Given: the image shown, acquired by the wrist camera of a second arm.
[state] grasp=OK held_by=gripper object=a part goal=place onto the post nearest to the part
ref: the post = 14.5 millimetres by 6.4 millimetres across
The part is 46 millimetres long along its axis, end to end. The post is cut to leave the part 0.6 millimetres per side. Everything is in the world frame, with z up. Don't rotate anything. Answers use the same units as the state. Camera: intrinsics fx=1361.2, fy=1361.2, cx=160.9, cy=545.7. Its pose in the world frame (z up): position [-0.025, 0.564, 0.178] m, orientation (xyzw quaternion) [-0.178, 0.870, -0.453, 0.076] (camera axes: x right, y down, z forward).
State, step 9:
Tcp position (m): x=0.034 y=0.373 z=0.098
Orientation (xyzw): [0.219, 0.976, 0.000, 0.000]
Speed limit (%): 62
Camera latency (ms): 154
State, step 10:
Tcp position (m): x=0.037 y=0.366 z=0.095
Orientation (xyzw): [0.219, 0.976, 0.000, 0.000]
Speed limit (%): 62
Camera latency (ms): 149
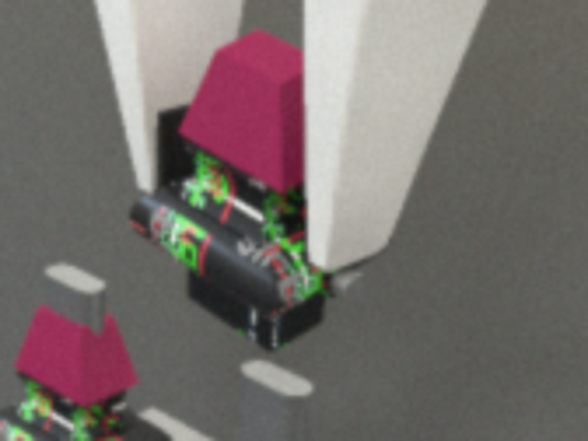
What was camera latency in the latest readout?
149 ms
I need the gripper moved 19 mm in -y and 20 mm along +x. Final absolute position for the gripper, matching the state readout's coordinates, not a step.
x=0.057 y=0.347 z=0.095
